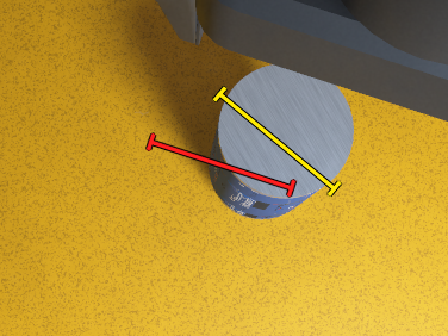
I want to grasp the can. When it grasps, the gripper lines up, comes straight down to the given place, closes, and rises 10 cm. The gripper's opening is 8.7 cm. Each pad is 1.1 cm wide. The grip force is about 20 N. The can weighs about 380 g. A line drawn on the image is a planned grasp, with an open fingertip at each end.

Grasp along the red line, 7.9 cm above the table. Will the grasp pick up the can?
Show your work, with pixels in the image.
Open fingertips: [150, 141] and [291, 188]
Way in: a finger hits the can at [303, 170].
Answer: No.
